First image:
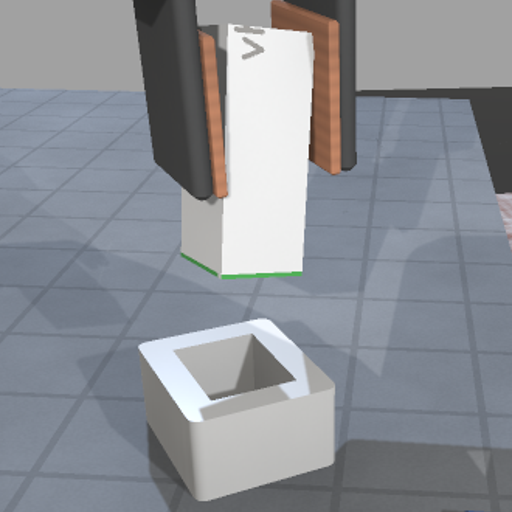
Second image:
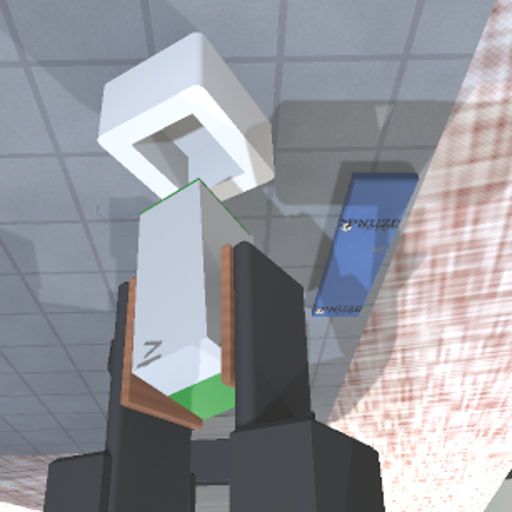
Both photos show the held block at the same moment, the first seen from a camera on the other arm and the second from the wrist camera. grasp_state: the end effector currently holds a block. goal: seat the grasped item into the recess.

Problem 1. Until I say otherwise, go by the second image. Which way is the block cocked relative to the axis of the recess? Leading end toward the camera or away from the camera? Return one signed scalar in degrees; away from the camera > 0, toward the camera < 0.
11
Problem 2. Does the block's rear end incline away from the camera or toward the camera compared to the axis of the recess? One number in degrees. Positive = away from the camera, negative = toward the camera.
-11
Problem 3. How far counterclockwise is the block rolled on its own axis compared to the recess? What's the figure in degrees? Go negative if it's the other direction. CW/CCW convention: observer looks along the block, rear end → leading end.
1
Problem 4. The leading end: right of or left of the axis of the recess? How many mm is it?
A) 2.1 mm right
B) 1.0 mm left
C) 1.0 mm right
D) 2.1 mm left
A
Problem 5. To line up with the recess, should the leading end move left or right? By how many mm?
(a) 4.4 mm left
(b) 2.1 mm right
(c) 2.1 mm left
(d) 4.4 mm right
c
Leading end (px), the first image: (239, 265)
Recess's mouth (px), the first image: (233, 364)
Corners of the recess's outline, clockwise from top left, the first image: (172, 350), (252, 333), (297, 380), (211, 400)
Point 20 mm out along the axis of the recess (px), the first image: (227, 274)
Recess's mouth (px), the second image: (190, 159)
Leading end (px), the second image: (198, 225)
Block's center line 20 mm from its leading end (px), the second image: (201, 289)
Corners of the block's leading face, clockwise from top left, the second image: (140, 212), (199, 177), (253, 237), (197, 266)
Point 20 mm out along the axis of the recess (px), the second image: (189, 223)
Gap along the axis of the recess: 21.5 mm
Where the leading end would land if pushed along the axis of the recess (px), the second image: (198, 156)
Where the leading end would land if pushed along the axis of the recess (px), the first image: (244, 362)
